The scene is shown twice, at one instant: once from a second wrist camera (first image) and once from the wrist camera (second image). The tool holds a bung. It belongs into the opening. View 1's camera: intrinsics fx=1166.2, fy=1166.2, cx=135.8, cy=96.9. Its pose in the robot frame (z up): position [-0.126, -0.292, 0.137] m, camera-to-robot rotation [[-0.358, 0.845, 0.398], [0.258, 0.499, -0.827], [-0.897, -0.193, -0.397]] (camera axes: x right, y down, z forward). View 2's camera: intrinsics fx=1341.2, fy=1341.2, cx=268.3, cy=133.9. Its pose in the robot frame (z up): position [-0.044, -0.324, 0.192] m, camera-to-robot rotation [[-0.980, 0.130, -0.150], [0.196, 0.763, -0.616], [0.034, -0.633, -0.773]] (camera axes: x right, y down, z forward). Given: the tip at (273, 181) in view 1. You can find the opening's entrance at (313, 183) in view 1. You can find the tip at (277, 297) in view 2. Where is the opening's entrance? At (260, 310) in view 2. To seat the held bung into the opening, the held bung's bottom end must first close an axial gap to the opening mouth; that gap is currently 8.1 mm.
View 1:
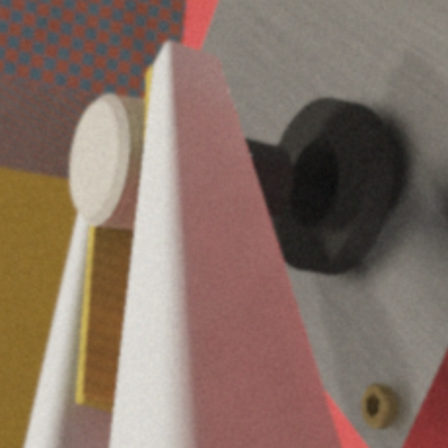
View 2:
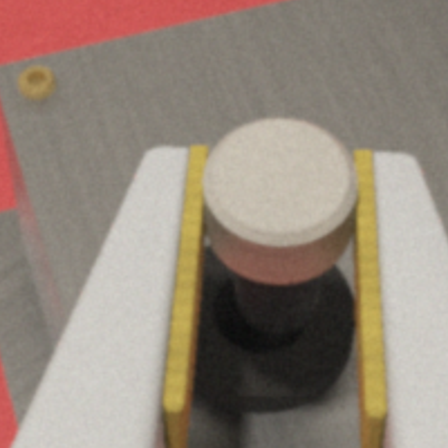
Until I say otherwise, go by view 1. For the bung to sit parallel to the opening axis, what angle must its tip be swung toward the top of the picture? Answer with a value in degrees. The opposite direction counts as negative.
-3
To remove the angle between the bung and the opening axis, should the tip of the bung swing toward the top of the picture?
no
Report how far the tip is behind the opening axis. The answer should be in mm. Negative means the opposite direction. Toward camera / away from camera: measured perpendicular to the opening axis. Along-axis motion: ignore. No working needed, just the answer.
-3.5
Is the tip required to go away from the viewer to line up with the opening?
yes
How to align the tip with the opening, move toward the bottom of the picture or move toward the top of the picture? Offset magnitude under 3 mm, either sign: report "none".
none
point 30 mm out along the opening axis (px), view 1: (105, 142)
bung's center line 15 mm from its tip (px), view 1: (167, 168)
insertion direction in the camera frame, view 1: [0.90, 0.19, 0.40]
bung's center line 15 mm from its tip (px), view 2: (279, 227)
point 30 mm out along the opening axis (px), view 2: (269, 156)
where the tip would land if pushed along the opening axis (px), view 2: (274, 334)
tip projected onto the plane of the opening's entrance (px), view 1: (326, 192)
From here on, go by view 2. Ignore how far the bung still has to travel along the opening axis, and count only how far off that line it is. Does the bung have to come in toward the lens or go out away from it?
out
